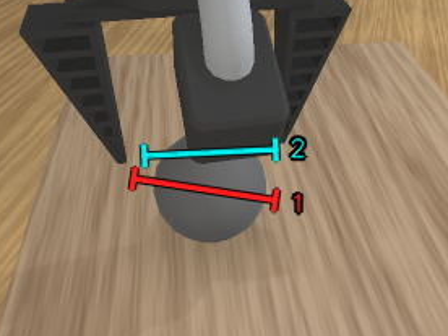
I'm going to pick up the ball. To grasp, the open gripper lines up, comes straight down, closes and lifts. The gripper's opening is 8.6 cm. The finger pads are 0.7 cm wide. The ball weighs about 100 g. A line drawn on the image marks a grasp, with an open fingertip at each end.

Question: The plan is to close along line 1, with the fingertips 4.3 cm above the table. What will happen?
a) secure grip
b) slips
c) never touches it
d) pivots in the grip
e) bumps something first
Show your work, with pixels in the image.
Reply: Open fingertips: (133, 178) and (275, 200)
Way in: clear.
The fingers overlap it by 2.4 cm from their tips.
Width at the pads: 6.2 cm
Once gripped, the pads press on it about 20° from head-on.
Weight: about 100 g
Center of mass: (210, 186), 1.3 cm horizontally from the middle of where it's gripped
The pads can hold that.
Answer: a
